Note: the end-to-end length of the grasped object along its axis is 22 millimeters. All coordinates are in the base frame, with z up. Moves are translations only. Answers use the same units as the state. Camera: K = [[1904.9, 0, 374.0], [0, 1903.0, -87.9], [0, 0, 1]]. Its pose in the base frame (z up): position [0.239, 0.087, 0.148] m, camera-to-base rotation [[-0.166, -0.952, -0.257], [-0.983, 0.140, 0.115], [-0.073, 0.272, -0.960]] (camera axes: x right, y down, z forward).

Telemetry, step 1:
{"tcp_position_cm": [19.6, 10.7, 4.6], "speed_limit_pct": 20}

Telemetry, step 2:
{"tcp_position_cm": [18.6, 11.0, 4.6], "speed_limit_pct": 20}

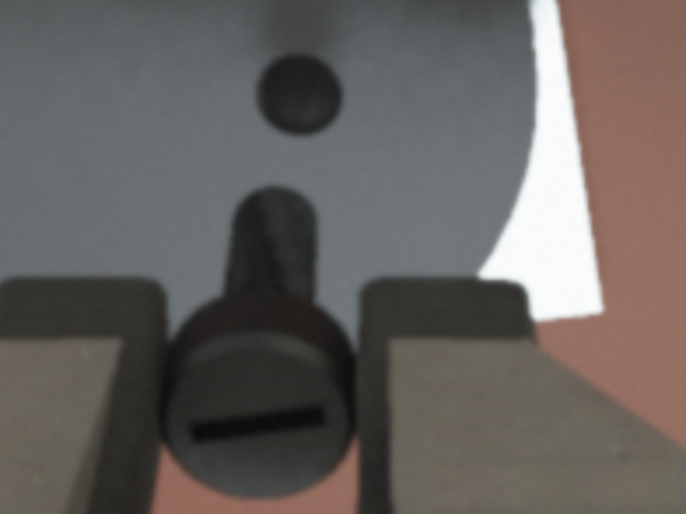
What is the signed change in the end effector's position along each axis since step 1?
[-1.0, 0.3, 0.0]
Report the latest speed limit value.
20%
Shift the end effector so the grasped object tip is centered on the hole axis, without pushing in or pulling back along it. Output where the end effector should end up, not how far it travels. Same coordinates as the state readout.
[18.9, 11.0, 4.6]
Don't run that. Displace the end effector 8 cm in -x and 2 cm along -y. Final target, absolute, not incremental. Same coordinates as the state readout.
[10.6, 9.0, 4.6]
